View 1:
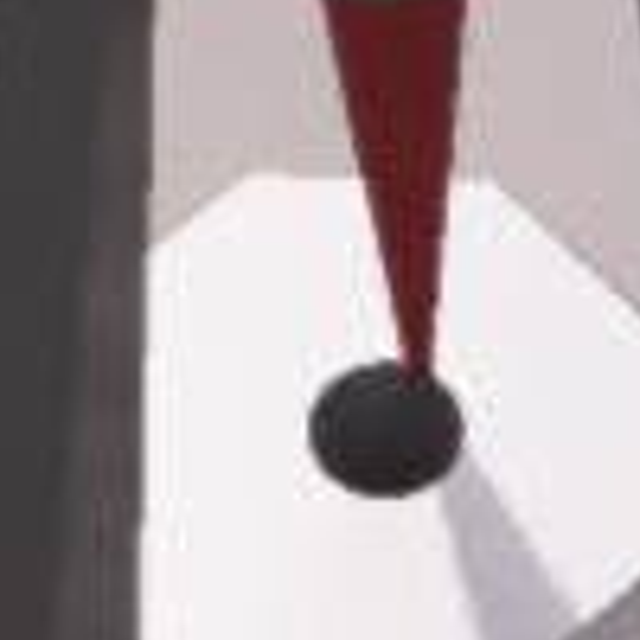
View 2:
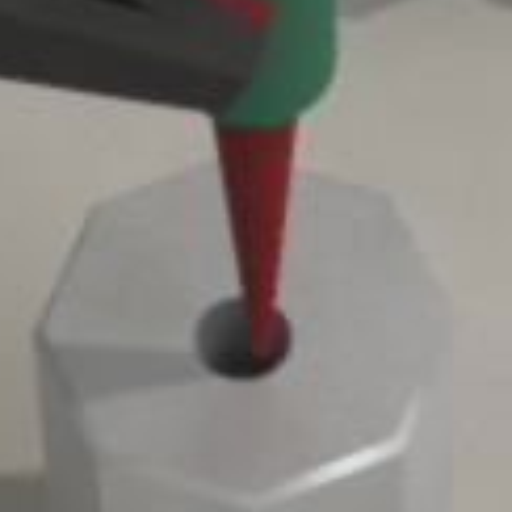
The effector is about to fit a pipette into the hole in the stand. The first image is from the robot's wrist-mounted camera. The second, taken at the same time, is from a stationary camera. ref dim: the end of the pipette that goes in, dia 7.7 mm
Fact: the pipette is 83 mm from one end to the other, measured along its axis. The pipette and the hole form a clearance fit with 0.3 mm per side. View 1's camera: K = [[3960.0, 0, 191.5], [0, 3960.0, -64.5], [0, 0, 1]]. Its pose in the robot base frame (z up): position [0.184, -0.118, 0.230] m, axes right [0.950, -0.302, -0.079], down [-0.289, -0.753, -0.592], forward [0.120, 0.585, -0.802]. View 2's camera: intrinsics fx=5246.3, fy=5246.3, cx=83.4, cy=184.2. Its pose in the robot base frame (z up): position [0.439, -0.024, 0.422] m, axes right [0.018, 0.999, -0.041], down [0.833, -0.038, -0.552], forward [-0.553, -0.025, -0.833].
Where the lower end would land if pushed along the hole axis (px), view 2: [260, 361]
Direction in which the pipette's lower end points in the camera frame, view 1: [0.08, 0.59, 0.80]
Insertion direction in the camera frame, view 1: [0.08, 0.59, 0.80]
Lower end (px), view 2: [260, 348]
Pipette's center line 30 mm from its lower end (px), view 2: [255, 144]
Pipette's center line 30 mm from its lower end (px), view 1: [396, 33]
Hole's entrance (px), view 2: [243, 338]
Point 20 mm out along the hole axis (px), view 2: [239, 205]
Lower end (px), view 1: [418, 371]
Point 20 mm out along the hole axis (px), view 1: [369, 218]
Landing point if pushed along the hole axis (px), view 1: [420, 392]
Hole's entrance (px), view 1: [385, 429]
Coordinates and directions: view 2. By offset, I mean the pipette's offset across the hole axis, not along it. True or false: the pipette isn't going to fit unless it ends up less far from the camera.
False
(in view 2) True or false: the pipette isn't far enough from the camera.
True
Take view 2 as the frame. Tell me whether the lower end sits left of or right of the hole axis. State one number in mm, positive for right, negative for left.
+1
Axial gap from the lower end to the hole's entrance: 2 mm
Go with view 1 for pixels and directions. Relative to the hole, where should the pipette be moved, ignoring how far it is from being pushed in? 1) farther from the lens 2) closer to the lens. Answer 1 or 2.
2
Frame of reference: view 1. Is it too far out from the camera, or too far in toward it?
Too far out from the camera, 2 mm.
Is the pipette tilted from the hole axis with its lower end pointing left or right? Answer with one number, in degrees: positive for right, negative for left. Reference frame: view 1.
0
